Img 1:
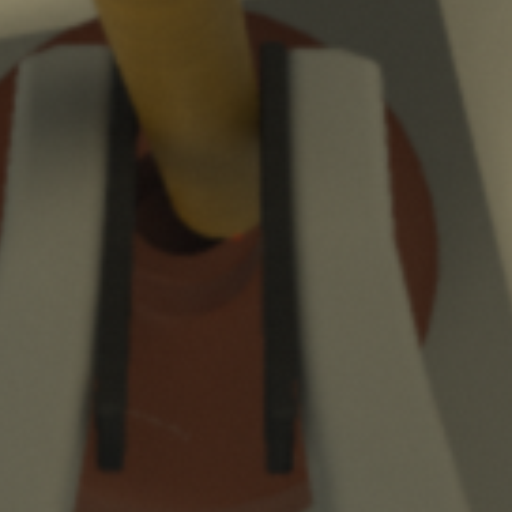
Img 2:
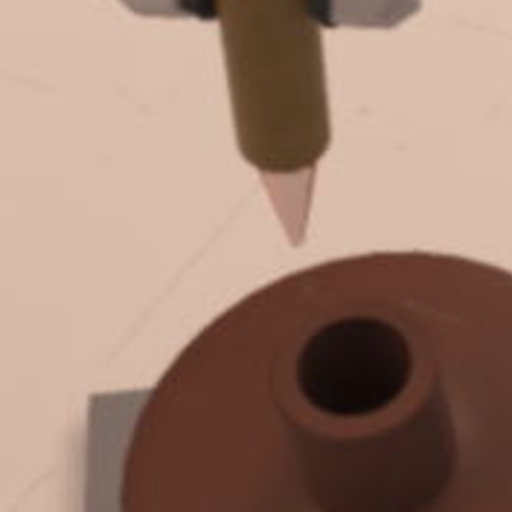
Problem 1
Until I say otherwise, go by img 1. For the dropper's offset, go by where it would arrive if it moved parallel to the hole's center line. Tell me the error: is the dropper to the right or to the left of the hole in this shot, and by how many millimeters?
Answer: To the right, 5 millimeters
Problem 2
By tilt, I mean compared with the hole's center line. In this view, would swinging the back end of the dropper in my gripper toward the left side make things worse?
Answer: Yes
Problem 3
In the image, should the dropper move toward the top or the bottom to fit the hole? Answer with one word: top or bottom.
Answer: top
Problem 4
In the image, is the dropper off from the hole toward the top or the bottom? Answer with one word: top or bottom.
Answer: bottom
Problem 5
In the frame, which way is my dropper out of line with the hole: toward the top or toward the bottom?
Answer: bottom
